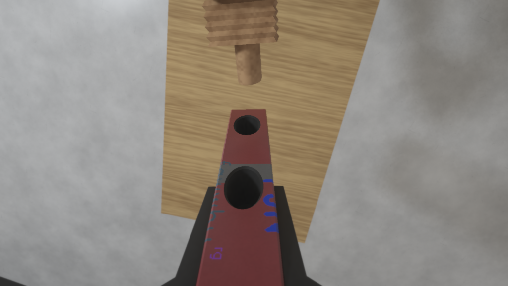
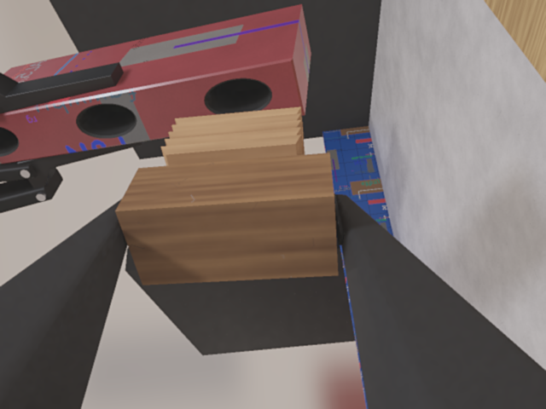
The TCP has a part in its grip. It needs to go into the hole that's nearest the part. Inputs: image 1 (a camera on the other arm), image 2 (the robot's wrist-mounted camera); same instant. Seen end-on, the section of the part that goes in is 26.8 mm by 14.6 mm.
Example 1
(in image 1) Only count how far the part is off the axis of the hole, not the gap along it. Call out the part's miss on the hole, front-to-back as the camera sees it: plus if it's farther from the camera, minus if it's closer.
+8.6 mm

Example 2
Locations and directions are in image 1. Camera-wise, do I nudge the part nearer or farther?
nearer

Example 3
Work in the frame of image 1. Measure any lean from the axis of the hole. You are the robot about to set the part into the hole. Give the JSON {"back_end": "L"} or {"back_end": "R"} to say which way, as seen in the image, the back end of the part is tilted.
{"back_end": "L"}

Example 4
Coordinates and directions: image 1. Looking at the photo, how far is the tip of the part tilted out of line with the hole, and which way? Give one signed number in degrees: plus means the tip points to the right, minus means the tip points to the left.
3°

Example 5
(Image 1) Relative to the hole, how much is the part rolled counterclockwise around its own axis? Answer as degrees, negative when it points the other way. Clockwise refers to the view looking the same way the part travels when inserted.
-6

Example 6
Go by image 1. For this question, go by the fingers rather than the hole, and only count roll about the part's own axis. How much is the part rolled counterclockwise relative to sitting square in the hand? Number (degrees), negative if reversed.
7

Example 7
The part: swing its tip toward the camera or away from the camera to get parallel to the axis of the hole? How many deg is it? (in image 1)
Away, 4 degrees

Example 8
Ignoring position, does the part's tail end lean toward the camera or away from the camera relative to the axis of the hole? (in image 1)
Away
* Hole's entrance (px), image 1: [247, 124]
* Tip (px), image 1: [250, 80]
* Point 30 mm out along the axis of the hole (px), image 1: [245, 77]
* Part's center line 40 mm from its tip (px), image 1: [244, 8]
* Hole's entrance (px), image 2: [237, 98]
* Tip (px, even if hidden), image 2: [250, 131]
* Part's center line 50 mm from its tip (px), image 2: [236, 209]
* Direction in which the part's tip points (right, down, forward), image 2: [0.06, -0.58, 0.81]
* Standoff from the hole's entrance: 25.7 mm
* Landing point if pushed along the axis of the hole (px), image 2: [259, 100]
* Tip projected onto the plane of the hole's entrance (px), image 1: [251, 118]

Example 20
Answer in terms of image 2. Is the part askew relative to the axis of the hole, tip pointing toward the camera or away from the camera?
Away

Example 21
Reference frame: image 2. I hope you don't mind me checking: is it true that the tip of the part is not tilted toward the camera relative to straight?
Yes
